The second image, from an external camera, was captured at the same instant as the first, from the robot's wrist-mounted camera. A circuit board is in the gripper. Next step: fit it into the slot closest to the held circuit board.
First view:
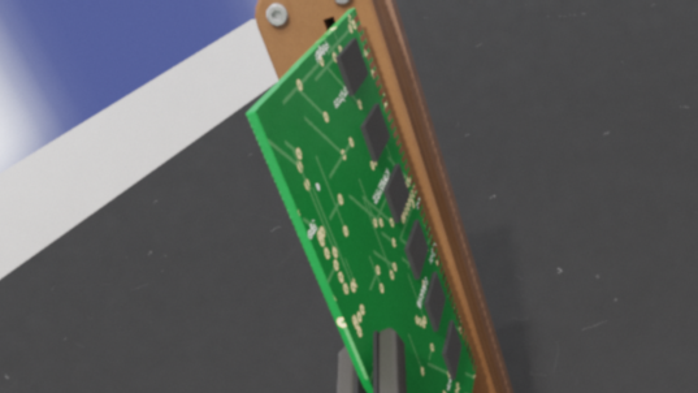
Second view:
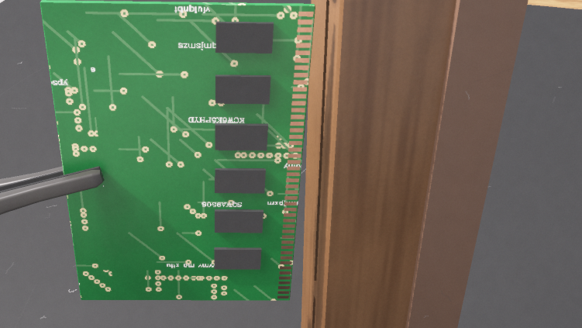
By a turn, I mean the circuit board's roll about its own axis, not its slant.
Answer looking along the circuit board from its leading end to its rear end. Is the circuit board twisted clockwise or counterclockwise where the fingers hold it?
Counterclockwise
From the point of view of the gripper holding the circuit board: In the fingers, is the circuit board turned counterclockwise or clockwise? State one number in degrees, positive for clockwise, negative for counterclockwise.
9
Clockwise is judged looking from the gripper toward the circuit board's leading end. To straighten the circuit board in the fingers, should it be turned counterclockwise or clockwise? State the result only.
Counterclockwise
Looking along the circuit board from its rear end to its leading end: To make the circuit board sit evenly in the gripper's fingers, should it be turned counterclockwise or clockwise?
Counterclockwise
